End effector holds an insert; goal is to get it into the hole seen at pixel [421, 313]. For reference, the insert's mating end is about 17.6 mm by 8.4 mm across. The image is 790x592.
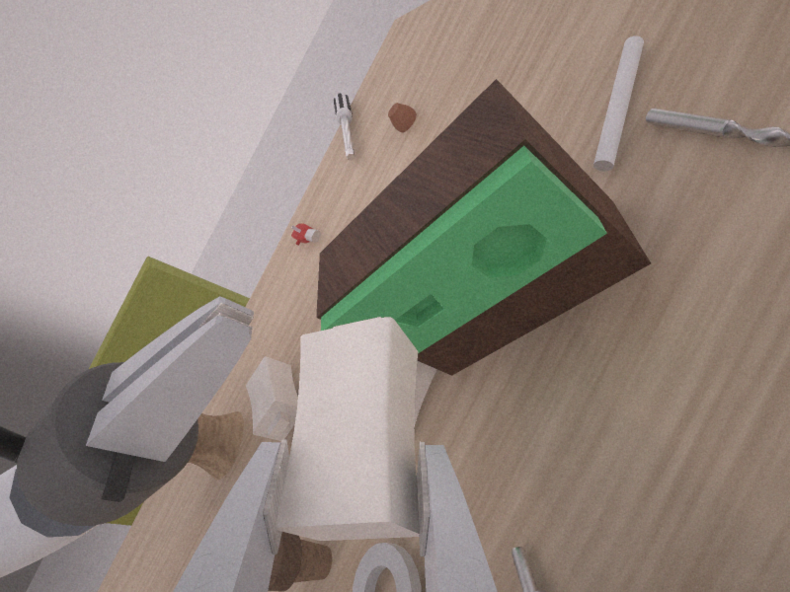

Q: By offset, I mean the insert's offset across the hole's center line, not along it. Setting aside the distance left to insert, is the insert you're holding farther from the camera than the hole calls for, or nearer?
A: Nearer
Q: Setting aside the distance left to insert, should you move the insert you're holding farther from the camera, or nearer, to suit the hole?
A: Farther
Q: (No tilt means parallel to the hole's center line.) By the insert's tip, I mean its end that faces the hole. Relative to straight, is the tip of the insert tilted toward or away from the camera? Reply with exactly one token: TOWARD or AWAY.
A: TOWARD
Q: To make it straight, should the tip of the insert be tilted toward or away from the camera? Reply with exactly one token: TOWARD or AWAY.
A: AWAY
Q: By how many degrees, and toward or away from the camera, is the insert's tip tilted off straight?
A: 4 degrees, toward the camera.
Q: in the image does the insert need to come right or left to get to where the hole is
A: right
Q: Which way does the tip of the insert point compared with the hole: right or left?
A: Right
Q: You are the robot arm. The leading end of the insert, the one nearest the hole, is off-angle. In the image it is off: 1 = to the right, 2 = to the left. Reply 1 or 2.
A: 1
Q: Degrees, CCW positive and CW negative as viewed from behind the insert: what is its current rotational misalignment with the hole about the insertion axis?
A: -26°
